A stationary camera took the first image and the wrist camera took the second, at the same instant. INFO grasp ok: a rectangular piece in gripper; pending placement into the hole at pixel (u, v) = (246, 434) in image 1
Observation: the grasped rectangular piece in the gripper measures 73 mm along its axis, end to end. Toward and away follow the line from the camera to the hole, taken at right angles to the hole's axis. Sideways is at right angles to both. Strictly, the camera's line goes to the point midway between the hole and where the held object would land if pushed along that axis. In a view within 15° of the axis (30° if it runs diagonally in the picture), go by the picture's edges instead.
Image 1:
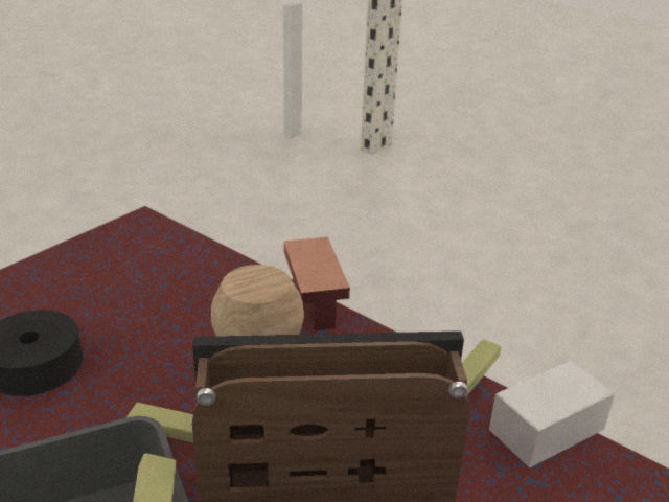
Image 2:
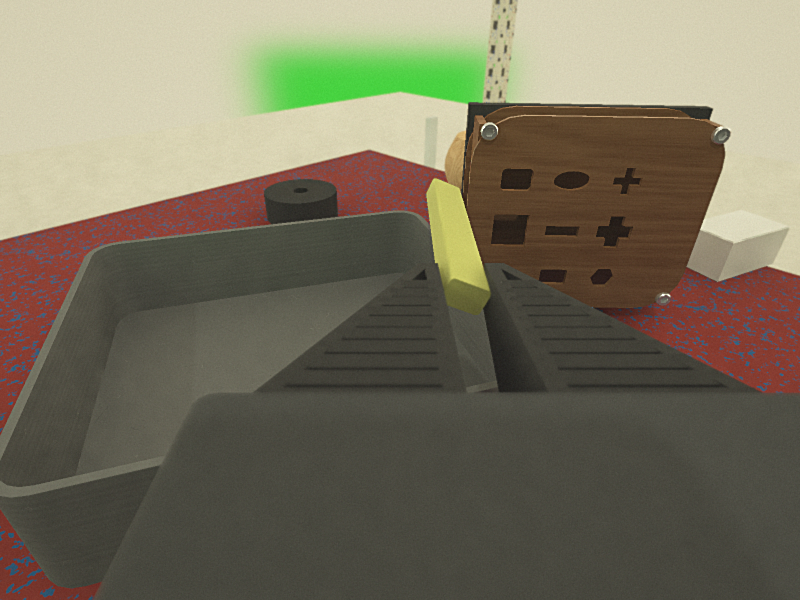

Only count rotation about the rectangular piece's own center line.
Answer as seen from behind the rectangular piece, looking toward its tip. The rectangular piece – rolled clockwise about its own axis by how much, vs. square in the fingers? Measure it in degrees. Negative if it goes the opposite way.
23
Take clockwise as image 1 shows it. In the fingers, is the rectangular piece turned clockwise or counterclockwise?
clockwise
